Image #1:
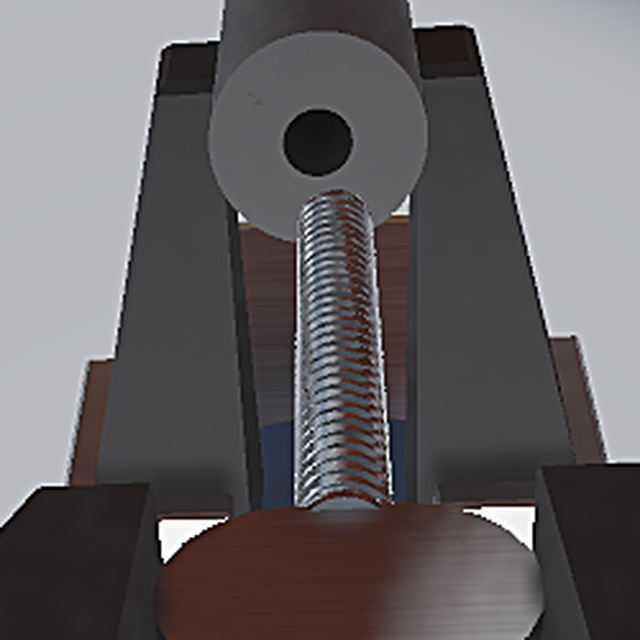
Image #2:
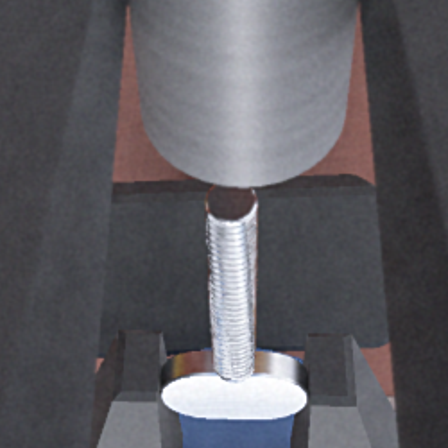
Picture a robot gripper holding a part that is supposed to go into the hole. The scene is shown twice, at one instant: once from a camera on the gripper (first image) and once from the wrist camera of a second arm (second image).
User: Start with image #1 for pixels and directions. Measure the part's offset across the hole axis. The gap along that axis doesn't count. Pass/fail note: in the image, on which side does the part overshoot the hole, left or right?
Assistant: Right

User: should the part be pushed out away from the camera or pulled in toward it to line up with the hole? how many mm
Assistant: pushed out away from the camera, 1.2 mm
